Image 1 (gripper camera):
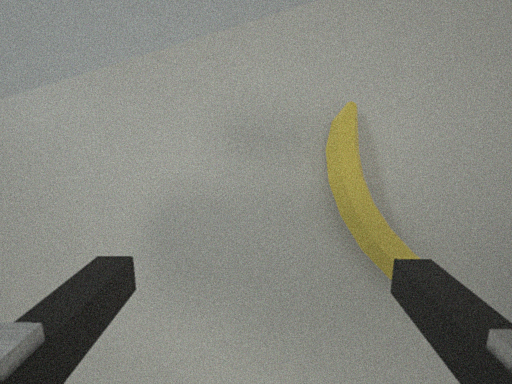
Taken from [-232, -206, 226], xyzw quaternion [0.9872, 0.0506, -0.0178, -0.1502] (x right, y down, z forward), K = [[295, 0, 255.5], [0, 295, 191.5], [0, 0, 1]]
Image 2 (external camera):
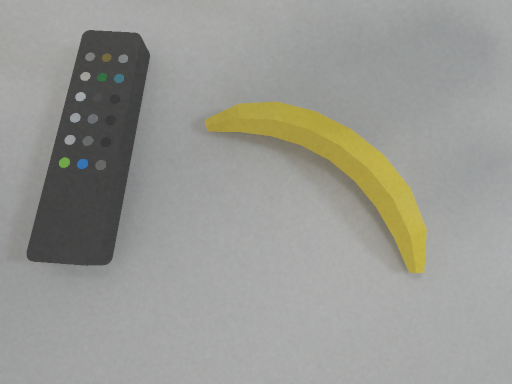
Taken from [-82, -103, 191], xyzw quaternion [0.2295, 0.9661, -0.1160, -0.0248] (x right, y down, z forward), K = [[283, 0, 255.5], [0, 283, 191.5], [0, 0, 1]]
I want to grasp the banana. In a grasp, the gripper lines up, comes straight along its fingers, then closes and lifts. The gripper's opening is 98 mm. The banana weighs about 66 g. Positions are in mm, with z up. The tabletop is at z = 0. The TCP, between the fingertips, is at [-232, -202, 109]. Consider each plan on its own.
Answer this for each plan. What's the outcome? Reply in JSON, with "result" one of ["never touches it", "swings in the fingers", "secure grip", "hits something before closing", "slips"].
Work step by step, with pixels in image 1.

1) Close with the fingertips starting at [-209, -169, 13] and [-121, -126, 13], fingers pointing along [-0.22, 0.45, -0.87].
Open fingertips: [299, 234] and [419, 188]
Their height above the table: 13 mm
Way in: clear.
The fingers overlap it by 17 mm from their tips.
Width at the pads: 27 mm
Once gripped, the pads press on it about 10° from head-on.
Weight: about 66 g
Center of mass: [368, 204]
The pads can hold that.
Answer: {"result": "secure grip"}

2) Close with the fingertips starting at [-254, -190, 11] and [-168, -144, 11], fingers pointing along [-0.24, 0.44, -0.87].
Open fingertips: [233, 257] and [355, 207]
Their height above the table: 11 mm
Way in: a finger hits the banana at [372, 220].
Answer: {"result": "hits something before closing"}

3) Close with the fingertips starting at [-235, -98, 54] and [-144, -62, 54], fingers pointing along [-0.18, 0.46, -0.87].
Open fingertips: [273, 114] and [410, 79]
Their height above the table: 54 mm
Way in: clear.
Between the pads: nothing. They close 46 mm short of it.
Answer: {"result": "never touches it"}

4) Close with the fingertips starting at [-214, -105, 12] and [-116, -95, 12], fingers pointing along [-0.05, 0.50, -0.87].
Open fingertips: [298, 153] and [423, 153]
Their height above the table: 12 mm
Way in: clear.
The fingers overlap it by 17 mm from their tips.
Width at the pads: 26 mm
Once gripped, the pads press on it about 5° from head-on.
Weight: about 66 g
Center of mass: [368, 204]
The pads can hold that.
Answer: {"result": "secure grip"}

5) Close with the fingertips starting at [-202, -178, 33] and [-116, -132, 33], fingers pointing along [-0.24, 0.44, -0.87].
Open fingertips: [312, 244] and [443, 189]
Their height above the table: 33 mm
Way in: clear.
Between the pads: nothing. They close 7 mm short of it.
Answer: {"result": "never touches it"}
